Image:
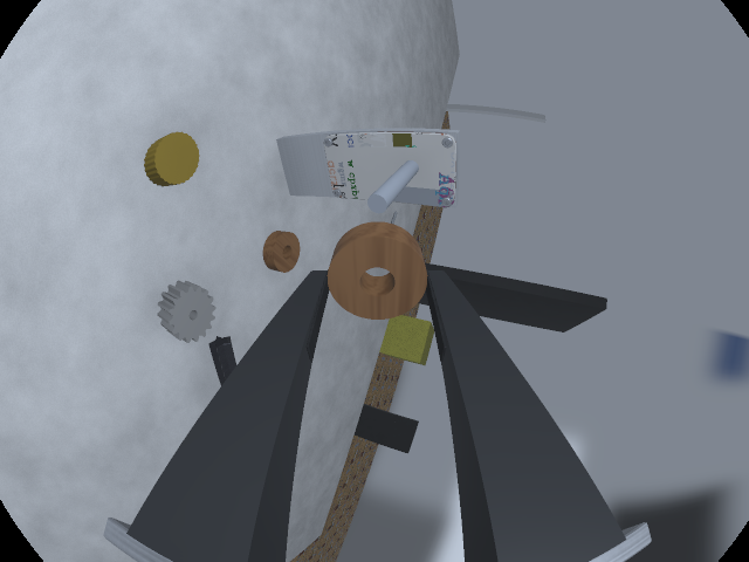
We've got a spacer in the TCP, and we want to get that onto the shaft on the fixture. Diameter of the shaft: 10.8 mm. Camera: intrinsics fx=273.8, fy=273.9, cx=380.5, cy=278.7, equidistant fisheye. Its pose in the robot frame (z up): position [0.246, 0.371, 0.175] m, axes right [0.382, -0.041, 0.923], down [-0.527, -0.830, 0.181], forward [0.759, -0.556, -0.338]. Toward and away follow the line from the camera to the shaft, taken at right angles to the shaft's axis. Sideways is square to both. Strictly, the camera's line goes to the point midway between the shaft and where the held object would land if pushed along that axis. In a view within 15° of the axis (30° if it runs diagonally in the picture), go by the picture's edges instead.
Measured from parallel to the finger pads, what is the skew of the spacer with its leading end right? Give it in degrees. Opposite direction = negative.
0
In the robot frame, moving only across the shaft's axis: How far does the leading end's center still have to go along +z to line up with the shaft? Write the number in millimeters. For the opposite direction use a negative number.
-14.9
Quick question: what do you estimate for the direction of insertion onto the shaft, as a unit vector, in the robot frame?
[0.99, 0.13, 0.00]
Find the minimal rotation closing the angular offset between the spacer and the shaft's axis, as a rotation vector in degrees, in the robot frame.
[3, -22, 7]
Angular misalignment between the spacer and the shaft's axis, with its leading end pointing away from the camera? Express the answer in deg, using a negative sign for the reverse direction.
+19
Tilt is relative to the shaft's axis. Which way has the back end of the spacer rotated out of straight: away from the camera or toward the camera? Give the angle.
Toward the camera, 19°
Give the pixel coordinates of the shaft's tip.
(377, 204)
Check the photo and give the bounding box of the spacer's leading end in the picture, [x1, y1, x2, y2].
[332, 221, 422, 298]
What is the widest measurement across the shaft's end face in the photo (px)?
21
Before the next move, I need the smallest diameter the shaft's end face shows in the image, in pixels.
17
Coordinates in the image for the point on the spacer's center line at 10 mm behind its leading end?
(377, 277)
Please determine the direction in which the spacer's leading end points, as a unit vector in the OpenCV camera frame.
[0.00, -0.56, 0.83]
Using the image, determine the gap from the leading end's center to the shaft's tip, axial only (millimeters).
37.2
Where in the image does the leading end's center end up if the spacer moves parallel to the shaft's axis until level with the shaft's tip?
(405, 220)
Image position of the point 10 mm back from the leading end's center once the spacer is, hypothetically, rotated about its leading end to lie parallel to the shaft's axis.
(367, 278)
